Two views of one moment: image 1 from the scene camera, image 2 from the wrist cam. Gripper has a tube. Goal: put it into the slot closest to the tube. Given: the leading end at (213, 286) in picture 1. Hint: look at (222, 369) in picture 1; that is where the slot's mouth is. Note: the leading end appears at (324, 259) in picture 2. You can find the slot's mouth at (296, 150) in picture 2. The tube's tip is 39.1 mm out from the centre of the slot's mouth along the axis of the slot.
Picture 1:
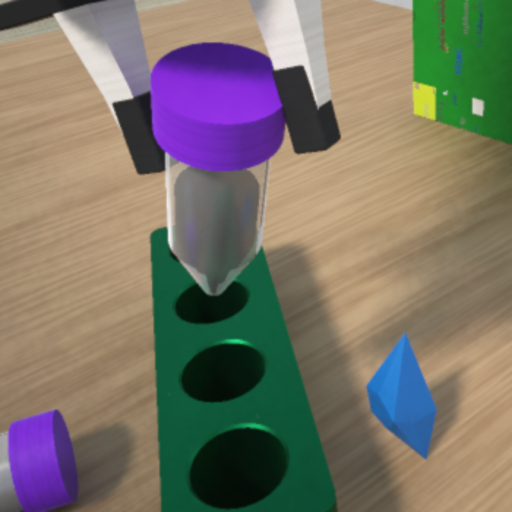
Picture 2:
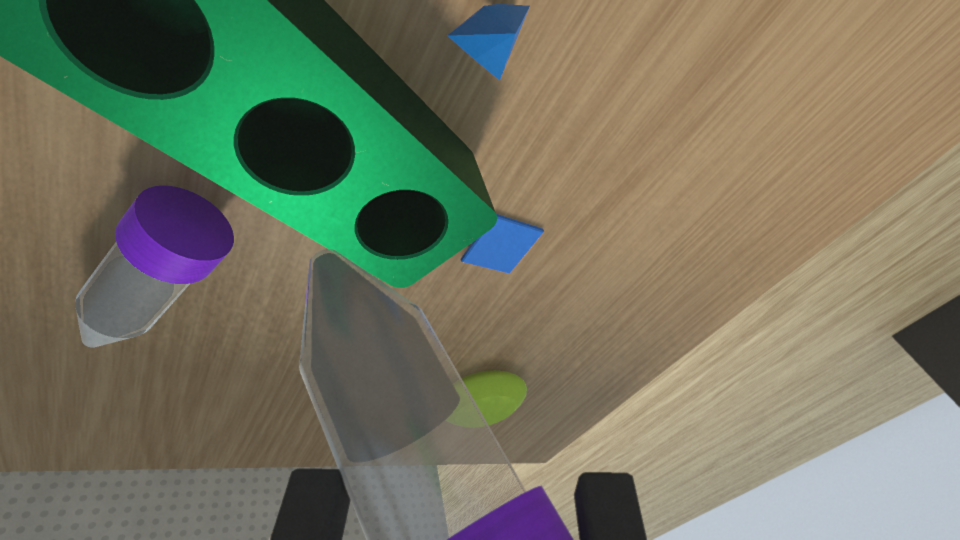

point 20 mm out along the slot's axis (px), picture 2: (295, 197)
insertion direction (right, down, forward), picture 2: [-0.23, -0.73, 0.65]
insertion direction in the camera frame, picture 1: [0.06, 0.85, 0.52]
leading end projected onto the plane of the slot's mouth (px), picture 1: (232, 379)
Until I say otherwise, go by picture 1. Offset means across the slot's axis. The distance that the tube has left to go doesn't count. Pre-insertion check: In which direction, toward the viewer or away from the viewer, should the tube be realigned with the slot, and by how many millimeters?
Away from the viewer, 6 mm
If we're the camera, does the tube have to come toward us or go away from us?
away from us
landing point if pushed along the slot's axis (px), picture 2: (321, 157)
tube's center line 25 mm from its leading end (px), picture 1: (216, 232)
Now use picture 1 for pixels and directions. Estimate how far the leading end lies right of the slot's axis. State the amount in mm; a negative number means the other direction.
3
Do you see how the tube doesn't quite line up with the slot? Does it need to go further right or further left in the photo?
It needs to go further left.
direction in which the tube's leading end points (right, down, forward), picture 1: [-0.17, 0.69, 0.71]
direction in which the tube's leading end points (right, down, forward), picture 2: [-0.50, -0.73, 0.46]
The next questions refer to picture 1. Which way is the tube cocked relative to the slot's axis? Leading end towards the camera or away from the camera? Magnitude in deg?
17 degrees away
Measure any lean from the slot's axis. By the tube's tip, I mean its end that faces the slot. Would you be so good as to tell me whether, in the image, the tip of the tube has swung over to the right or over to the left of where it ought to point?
It has swung 8° over to the left.
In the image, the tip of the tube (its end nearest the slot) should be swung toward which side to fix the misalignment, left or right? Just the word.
right
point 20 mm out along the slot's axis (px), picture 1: (213, 324)
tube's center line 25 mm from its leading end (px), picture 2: (368, 350)
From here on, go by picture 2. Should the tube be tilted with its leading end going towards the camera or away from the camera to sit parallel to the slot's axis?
away
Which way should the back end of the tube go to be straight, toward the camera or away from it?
Toward the camera, by 4°.
